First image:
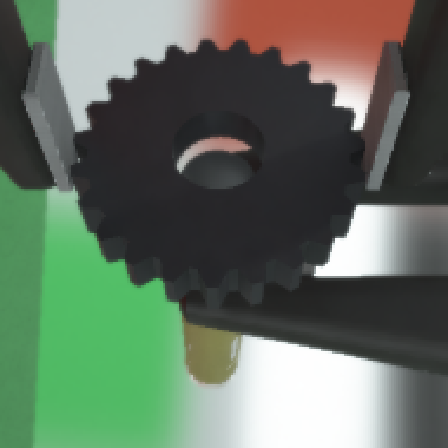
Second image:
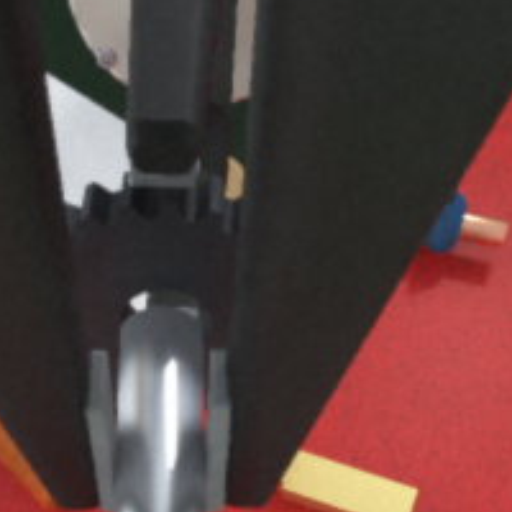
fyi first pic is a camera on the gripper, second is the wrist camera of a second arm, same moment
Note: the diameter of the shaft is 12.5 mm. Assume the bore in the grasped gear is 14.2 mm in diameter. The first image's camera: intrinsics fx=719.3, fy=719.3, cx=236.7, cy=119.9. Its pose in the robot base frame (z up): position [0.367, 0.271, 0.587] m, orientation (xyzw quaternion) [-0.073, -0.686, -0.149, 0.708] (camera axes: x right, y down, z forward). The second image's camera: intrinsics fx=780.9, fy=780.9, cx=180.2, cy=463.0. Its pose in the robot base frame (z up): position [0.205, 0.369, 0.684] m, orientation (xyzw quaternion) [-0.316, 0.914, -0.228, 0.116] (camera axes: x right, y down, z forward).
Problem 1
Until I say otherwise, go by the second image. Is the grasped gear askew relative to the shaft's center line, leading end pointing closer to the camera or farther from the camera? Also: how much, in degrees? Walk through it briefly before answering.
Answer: Leading end at (166, 324)
10 mm back along its center line: (170, 280)
If it were straight, that would be at (166, 278)
The difference has a component of 1.5 px farther from the camera
At about 4.59 px/mm, that's 1.5 / 4.59 = 0.3 mm
Its tail end leans asin(0.3 / 10) = 2° that way, so its leading end points closer to the camera
Answer: 2° closer
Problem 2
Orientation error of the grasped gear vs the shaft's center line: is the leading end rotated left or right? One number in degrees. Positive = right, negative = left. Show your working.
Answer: Leading end at (166, 324)
10 mm back along its center line: (170, 280)
If it were straight, that would be at (166, 278)
The difference has a component of 4.3 px right
At about 6.22 px/mm, that's 4.3 / 6.22 = 0.7 mm
Its tail end leans asin(0.7 / 10) = 4° that way, so its leading end points left
Answer: -4
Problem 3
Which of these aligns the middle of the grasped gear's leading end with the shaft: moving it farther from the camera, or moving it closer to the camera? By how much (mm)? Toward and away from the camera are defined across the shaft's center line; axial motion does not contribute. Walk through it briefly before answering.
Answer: The second image: leading end at (166, 324), shaft at (161, 335)
The first image: leading end at (219, 174), shaft at (217, 183)
Let g be the gap along the axis, d the offset away from the second image's camera, and s the offset to the right in the second image
s ≈ 0.8 mm
In the second image it looks 1.6 mm out along the axis: 0.74 g - 0.67 d = 1.6
In the first image it looks 0.3 mm across the axis (right is positive): -1.0 d - 0.04 s = 0.3
Solving: g = 1.9 mm, d = -0.3 mm
Answer: 0.3 mm farther
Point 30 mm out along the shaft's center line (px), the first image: (221, 76)
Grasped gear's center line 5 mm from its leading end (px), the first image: (219, 157)
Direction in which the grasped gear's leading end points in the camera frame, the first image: [0.00, 0.58, 0.81]
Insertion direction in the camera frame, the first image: [-0.04, 0.52, 0.85]
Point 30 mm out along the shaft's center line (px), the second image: (161, 205)
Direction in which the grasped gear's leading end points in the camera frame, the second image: [-0.05, 0.82, -0.57]
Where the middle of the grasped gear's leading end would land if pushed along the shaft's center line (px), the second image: (166, 333)
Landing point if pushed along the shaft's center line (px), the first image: (219, 179)
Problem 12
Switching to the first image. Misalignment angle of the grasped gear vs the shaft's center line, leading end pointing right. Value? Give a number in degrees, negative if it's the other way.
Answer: 2
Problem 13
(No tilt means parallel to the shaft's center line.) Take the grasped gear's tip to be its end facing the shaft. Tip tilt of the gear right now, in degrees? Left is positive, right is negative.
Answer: -2°
